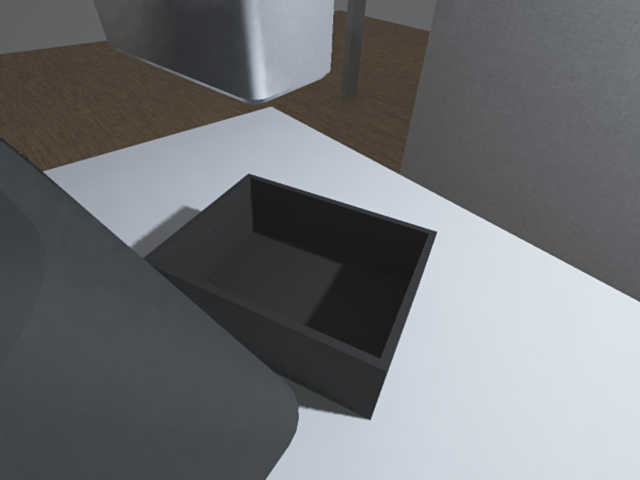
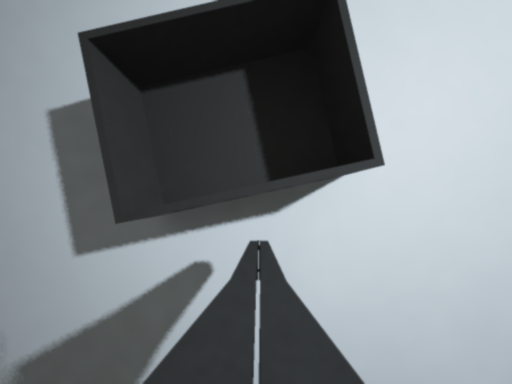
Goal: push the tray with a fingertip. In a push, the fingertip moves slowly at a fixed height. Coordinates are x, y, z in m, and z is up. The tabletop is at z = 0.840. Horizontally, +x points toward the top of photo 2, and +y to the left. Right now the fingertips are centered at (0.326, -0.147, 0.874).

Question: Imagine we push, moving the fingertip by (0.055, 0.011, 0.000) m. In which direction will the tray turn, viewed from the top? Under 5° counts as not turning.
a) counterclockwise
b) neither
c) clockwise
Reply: b

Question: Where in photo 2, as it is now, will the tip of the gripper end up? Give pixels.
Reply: (238, 142)

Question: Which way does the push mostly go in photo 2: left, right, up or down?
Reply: up

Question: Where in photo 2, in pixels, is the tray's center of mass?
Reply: (235, 120)
